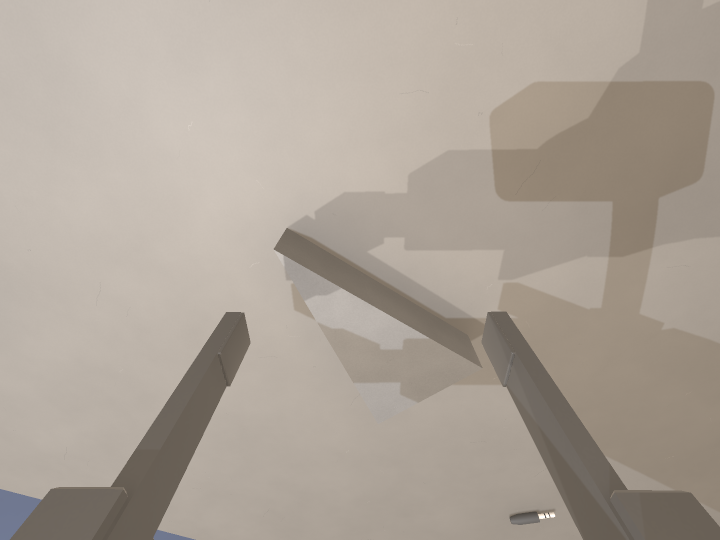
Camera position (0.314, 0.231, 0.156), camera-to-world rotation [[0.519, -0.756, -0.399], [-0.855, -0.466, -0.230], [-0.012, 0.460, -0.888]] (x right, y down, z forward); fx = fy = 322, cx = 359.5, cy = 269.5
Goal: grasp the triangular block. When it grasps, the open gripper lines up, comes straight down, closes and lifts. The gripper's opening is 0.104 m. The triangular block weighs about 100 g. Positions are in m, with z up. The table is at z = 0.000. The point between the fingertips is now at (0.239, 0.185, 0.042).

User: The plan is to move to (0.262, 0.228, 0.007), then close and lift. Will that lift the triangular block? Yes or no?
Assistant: No

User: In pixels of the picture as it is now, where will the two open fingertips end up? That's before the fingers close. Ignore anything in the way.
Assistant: (206, 212) and (423, 210)

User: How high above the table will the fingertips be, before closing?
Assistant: 0.007 m

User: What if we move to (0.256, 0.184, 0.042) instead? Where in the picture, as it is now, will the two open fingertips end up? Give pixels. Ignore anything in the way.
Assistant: (264, 302) and (511, 301)
